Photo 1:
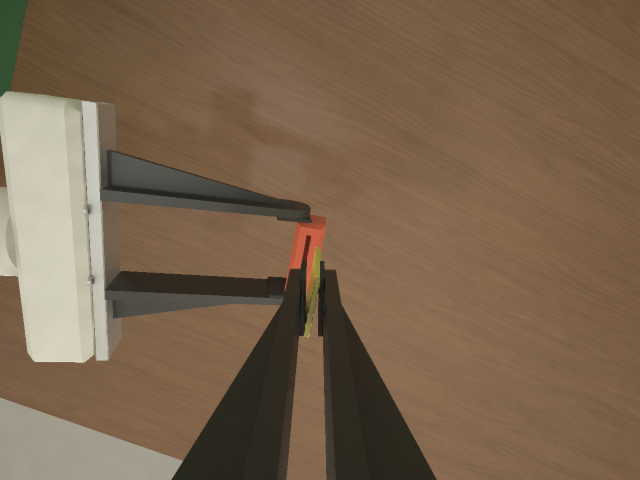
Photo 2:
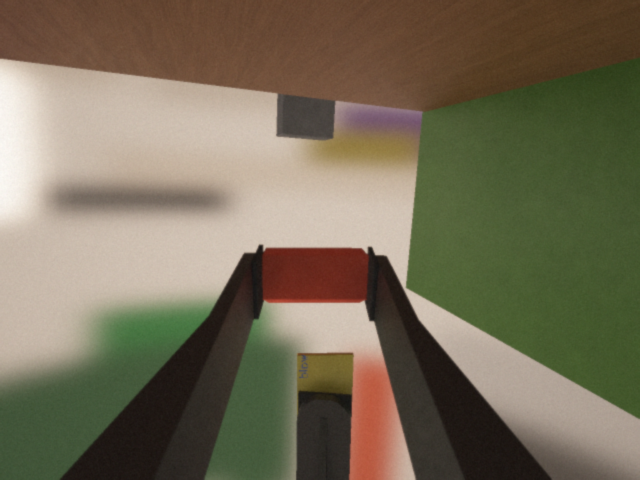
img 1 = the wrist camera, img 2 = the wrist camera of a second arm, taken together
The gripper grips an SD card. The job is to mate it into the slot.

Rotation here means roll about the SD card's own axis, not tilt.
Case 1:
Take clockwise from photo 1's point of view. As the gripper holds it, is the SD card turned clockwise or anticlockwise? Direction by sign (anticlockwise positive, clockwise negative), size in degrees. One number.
-9
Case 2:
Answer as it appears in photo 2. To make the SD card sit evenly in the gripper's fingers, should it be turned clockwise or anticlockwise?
Clockwise
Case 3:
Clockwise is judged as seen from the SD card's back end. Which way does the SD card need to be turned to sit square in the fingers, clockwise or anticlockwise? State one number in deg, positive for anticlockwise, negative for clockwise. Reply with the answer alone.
+9
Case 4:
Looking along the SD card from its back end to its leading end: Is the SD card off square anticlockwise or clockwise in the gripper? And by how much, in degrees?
9 degrees clockwise
